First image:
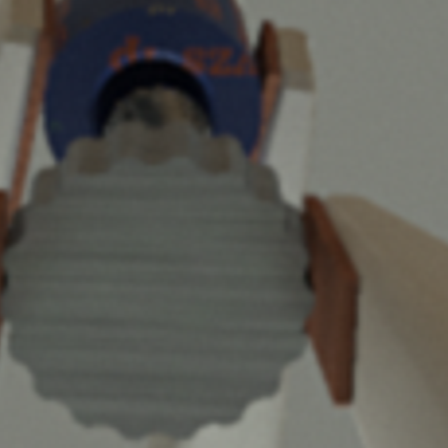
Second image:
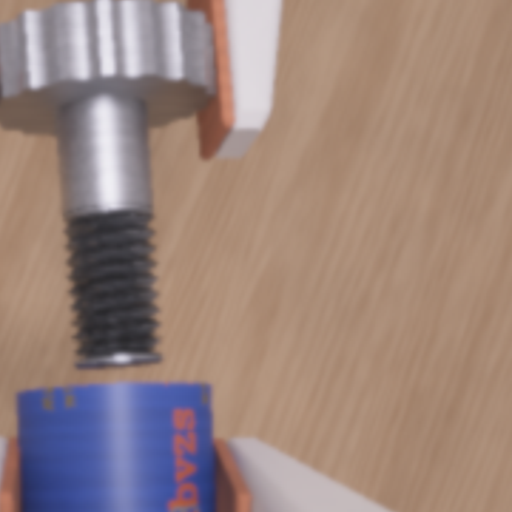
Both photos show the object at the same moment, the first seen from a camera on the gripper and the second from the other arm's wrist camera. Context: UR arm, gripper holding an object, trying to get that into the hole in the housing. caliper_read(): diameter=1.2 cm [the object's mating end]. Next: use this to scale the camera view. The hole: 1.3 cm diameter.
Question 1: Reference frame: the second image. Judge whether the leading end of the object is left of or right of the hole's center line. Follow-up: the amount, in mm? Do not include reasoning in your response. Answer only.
Right, 0.8 mm
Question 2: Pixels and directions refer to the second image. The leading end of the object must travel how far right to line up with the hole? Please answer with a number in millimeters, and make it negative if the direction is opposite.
-0.8
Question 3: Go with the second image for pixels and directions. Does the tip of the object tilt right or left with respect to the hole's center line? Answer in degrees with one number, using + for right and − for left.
2
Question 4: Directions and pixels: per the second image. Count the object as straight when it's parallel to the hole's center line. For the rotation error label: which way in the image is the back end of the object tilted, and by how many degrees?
Left, 2°
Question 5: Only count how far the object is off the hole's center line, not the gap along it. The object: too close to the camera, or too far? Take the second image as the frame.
Too close
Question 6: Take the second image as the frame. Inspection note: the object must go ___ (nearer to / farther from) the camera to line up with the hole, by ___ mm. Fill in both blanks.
Farther from, 1.4 mm
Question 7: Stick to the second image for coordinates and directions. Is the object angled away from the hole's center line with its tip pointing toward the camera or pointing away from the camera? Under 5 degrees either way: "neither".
neither
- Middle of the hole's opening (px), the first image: (152, 114)
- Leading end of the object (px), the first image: (157, 136)
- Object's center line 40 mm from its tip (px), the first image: (156, 300)
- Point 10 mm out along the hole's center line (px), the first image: (155, 147)
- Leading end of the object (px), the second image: (118, 365)
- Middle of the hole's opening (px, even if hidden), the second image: (113, 389)
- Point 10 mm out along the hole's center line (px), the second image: (110, 310)
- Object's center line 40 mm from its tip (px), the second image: (96, 45)
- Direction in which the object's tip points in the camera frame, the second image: [0.07, 1.00, 0.04]
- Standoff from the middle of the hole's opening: 2.9 mm
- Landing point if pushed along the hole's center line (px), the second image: (119, 388)
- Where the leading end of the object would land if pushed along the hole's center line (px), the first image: (157, 126)
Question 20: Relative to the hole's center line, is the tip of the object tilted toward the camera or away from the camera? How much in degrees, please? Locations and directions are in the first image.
0 degrees
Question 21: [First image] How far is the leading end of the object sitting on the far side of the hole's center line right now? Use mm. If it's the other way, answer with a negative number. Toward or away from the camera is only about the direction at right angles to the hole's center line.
1.6
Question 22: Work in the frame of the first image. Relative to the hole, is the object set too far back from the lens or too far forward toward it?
Too far back from the lens, 1.6 mm.
